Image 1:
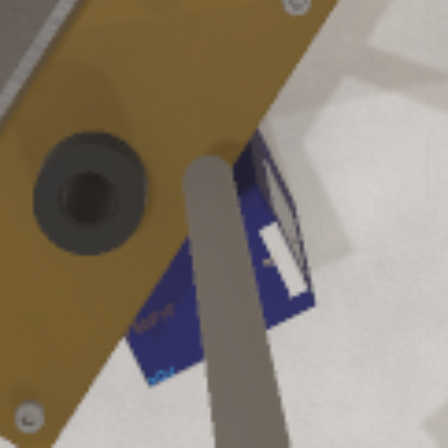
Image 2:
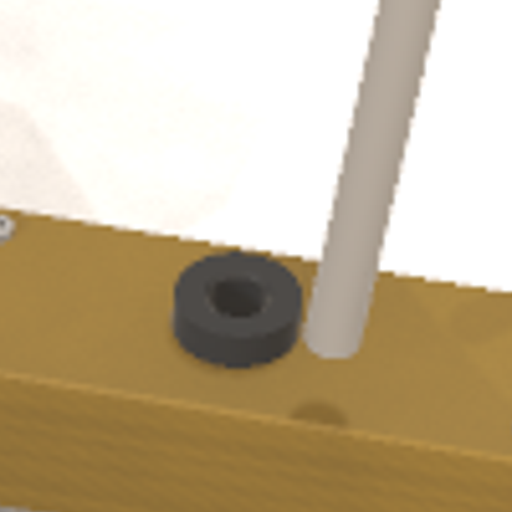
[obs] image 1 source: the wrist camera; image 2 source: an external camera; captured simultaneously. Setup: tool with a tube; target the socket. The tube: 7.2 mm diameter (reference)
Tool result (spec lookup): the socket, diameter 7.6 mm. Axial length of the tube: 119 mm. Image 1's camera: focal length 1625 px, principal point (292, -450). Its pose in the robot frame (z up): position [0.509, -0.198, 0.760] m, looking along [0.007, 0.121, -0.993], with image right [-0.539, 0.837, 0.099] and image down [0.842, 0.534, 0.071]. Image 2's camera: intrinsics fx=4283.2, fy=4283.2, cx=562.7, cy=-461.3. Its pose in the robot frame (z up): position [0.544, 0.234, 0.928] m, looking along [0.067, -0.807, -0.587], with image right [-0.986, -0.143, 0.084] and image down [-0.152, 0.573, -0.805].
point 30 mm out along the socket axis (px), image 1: (62, 298)
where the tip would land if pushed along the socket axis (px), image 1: (209, 164)
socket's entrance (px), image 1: (88, 200)
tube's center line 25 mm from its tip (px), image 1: (219, 247)
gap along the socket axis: 5.9 mm

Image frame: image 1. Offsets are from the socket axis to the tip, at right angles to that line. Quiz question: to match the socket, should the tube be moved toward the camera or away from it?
Away from it

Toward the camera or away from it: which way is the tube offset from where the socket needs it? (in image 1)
Toward
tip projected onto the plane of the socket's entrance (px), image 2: (328, 374)
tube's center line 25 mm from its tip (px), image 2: (366, 189)
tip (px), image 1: (208, 180)

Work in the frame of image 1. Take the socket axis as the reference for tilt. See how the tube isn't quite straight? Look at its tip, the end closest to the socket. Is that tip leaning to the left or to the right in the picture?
Left
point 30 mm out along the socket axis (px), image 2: (253, 106)

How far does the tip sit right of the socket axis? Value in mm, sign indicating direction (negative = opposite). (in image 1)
+16.4
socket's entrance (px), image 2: (238, 294)
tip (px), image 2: (331, 338)

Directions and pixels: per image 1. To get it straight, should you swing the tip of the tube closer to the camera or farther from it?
closer

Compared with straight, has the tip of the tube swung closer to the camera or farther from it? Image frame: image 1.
farther
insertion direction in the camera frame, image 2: [-0.10, 0.86, 0.50]
